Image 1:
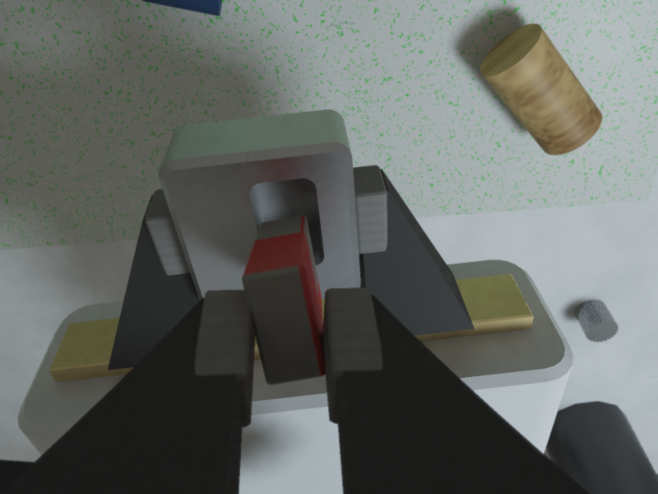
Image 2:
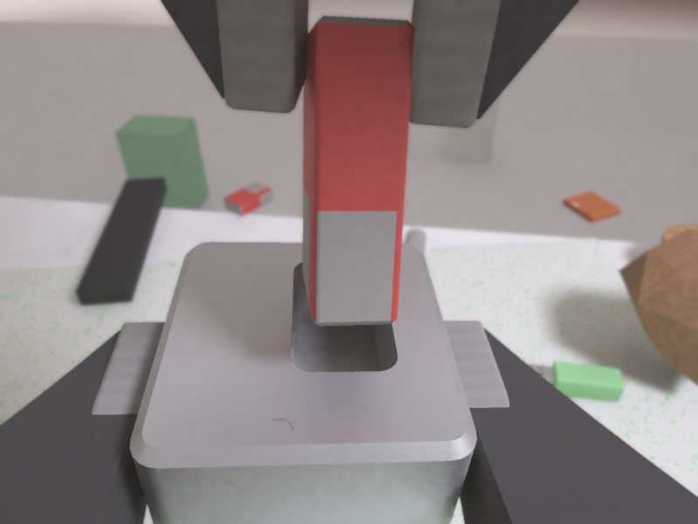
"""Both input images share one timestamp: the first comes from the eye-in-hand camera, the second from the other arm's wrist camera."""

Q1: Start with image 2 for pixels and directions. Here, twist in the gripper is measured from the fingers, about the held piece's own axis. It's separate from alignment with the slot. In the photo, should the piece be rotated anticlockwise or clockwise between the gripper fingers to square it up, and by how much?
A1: It should be rotated 11° clockwise between the fingers.
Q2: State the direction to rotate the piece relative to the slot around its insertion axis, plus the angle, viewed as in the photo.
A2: clockwise, 4°
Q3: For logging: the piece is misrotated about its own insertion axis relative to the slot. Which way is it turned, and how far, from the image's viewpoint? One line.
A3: counterclockwise 4 degrees
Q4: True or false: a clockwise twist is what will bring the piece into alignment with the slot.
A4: True
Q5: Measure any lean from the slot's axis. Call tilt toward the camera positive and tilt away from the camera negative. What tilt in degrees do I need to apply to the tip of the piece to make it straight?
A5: -20°
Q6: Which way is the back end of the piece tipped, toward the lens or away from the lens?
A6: Away from the lens
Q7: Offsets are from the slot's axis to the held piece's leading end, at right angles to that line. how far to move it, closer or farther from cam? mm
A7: farther, 4.7 mm
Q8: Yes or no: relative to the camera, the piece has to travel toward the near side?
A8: No
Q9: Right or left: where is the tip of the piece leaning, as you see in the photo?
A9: right
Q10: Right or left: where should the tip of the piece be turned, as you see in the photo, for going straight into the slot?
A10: left
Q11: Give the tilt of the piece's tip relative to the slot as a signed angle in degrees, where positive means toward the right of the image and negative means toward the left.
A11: +2°
